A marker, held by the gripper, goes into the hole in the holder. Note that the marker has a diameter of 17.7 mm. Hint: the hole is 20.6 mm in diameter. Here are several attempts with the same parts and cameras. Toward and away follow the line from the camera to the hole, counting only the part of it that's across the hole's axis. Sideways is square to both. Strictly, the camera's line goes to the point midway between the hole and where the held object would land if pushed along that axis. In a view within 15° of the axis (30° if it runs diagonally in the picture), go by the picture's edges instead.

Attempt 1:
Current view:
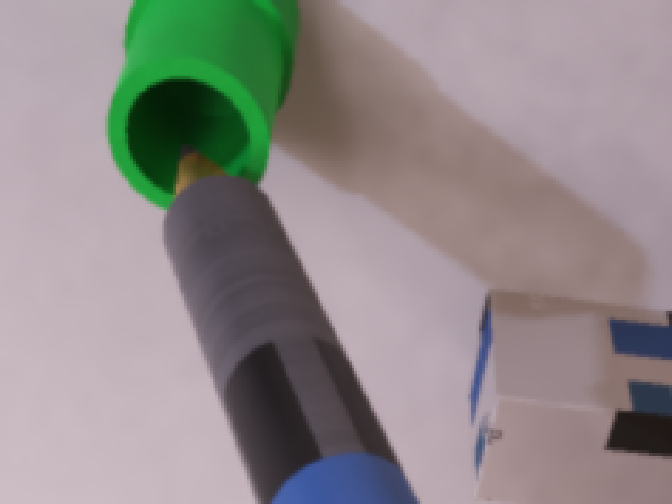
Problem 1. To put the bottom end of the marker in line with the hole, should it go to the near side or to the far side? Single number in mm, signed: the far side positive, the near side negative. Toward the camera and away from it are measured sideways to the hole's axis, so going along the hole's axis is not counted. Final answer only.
-1

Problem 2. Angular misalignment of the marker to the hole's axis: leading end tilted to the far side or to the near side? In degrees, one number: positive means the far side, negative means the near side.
6

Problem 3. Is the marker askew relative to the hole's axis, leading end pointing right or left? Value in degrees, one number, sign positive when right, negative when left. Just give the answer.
-16

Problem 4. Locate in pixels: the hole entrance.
[188, 141]

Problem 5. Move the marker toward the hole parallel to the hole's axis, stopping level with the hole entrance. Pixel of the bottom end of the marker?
[187, 146]

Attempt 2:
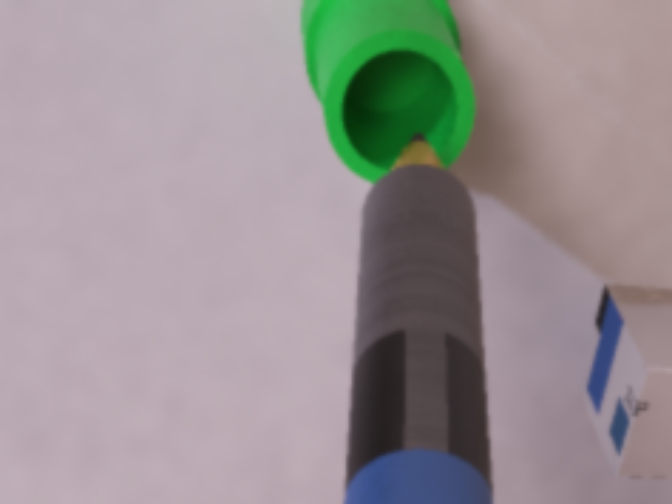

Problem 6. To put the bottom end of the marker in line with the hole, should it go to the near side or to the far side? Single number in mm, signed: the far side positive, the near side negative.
-1

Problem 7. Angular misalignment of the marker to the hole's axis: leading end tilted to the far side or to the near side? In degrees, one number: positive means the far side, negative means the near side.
-4

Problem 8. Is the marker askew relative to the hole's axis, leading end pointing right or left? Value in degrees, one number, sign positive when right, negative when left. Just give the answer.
8

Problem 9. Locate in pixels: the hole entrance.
[399, 112]

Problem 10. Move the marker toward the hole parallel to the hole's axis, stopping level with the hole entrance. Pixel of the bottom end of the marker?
[410, 111]

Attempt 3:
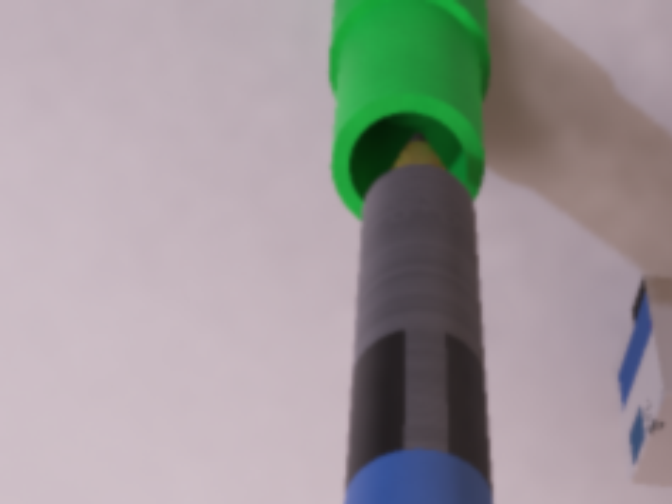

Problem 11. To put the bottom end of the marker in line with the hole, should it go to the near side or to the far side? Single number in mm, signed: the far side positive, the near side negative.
6

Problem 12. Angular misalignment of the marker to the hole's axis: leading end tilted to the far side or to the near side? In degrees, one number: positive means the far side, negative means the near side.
5

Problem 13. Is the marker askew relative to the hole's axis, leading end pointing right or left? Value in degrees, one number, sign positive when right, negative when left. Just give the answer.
0

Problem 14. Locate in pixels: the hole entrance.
[407, 168]

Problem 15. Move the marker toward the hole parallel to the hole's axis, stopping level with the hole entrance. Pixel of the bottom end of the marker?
[418, 134]

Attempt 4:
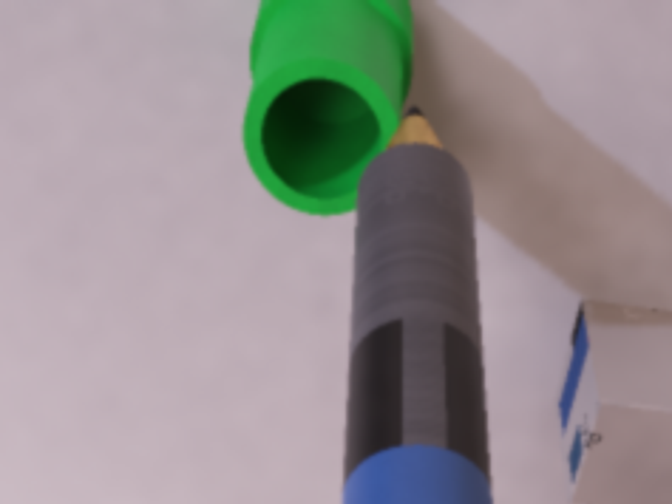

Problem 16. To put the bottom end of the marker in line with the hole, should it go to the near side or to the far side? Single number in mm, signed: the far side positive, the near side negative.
7

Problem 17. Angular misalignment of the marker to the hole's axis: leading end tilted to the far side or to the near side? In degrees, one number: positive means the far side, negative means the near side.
-4

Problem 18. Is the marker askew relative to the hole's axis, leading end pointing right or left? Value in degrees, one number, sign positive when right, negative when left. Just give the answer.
-1

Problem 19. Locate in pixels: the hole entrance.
[321, 140]

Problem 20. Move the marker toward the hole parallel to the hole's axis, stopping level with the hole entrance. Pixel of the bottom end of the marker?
[414, 108]

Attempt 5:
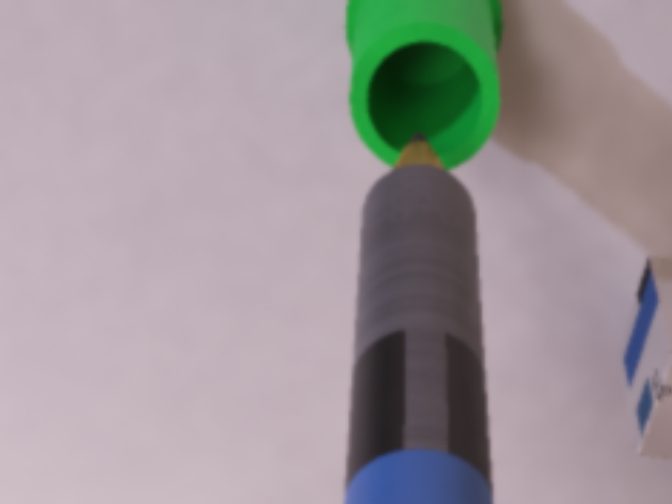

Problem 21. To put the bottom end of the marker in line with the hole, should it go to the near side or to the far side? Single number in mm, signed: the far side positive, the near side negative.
1

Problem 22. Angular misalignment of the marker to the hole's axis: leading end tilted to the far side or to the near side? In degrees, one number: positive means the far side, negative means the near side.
0

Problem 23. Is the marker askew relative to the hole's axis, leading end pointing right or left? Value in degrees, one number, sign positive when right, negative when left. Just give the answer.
0

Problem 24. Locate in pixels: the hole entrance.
[424, 101]

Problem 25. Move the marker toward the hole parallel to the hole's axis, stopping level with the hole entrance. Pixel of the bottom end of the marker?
[418, 98]

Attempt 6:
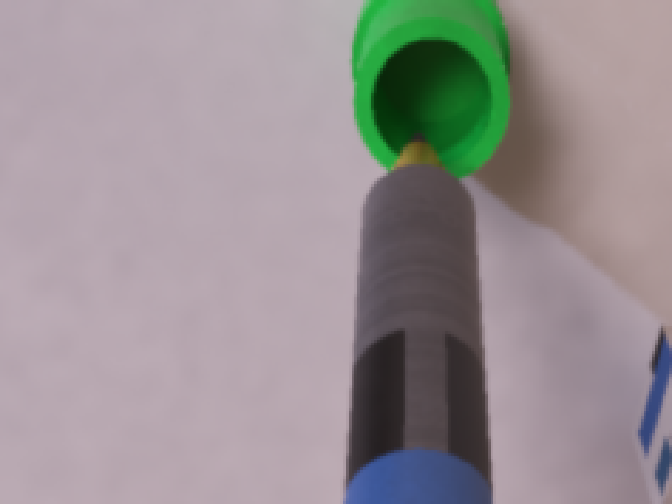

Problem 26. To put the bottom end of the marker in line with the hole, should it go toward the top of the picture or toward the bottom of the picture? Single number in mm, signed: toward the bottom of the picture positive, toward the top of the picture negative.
-4

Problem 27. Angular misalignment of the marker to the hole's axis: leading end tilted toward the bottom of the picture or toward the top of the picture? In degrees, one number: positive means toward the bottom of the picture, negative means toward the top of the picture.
-11

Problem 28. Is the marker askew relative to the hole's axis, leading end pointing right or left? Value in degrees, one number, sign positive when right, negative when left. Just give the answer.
0

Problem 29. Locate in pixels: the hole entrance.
[431, 104]

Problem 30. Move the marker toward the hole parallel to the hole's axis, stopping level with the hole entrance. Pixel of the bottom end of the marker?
[418, 128]

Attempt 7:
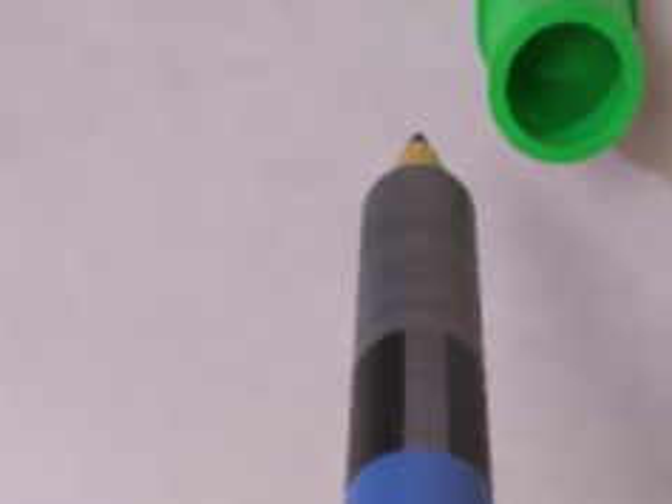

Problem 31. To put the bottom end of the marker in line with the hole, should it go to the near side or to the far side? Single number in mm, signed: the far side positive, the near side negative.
-3

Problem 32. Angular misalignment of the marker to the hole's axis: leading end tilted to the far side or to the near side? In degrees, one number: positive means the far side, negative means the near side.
-3

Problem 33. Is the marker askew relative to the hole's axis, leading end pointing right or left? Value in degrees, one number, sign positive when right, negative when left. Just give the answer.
-2

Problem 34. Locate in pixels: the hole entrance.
[565, 86]

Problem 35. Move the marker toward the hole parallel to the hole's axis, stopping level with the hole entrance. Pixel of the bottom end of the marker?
[420, 113]

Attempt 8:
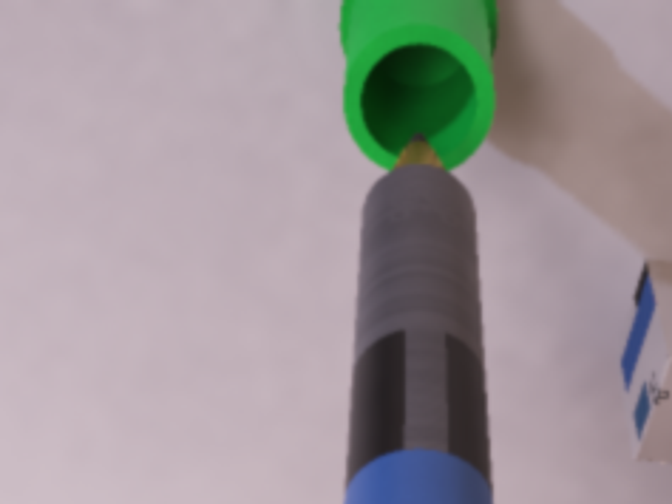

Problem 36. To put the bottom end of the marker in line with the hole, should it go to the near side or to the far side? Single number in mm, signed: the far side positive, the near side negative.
0

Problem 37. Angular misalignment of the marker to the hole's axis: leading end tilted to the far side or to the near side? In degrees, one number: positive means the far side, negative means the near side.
0

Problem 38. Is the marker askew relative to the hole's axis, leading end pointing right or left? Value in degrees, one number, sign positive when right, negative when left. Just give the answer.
0

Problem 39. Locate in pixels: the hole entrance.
[418, 104]

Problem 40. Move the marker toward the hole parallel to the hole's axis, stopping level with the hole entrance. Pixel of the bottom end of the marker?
[418, 104]
